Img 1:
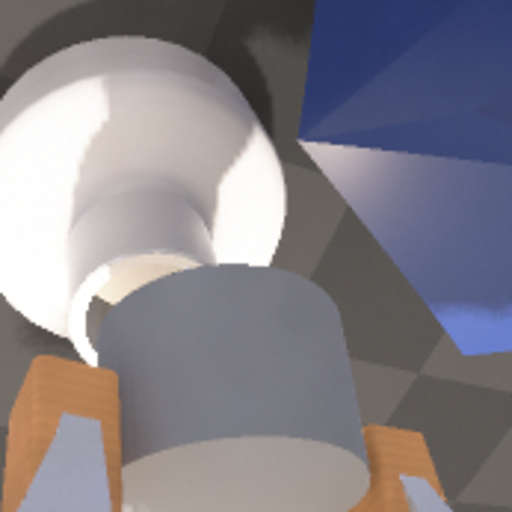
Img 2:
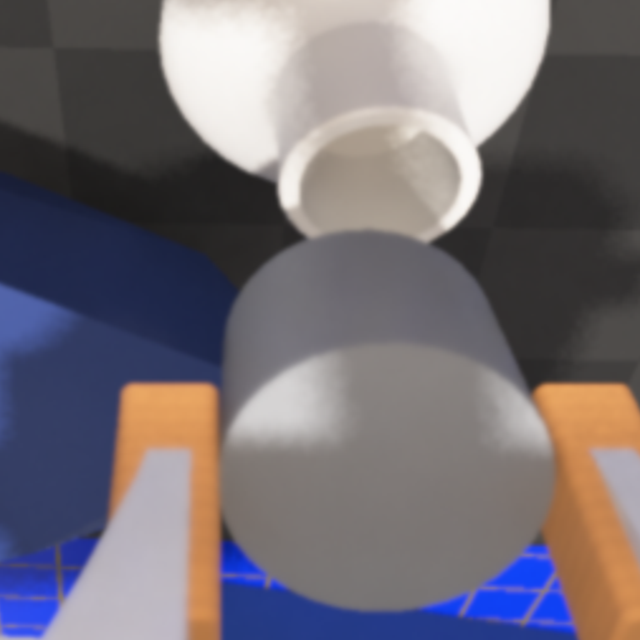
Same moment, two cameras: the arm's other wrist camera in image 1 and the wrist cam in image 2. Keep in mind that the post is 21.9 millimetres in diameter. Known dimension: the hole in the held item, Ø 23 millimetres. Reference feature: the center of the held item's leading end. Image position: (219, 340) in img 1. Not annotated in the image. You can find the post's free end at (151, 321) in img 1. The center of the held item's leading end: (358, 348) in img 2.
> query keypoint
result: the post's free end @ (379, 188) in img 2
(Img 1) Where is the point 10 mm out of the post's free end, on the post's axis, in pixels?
(161, 368)

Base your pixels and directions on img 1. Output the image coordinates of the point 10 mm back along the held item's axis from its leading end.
(226, 416)

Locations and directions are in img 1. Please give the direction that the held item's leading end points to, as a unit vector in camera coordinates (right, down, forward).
[0.02, -0.69, 0.72]

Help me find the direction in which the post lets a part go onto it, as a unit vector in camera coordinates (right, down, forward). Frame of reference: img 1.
[-0.05, -0.44, 0.90]

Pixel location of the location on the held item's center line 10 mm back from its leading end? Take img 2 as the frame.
(370, 410)

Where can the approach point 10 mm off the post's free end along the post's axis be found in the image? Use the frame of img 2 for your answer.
(392, 255)

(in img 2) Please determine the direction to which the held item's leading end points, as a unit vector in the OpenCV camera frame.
[0.05, -0.35, 0.94]

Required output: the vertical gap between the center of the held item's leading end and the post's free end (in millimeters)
14.7

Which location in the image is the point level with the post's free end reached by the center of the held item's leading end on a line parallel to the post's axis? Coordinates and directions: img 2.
(344, 245)

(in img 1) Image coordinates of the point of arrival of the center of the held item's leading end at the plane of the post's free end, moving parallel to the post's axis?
(198, 271)

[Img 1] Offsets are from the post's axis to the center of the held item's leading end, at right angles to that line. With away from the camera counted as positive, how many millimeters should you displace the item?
5.9 mm

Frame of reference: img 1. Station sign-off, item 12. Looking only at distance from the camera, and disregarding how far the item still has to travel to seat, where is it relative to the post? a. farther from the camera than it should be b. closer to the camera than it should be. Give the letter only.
b

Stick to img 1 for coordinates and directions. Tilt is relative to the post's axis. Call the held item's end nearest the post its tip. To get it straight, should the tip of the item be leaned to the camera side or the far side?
Lean it 16° to the far side.

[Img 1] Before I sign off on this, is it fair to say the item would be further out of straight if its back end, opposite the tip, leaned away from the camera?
Yes

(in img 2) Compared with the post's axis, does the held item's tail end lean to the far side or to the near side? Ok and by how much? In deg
18 deg to the near side

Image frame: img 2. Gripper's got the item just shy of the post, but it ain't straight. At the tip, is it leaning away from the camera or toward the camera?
Away
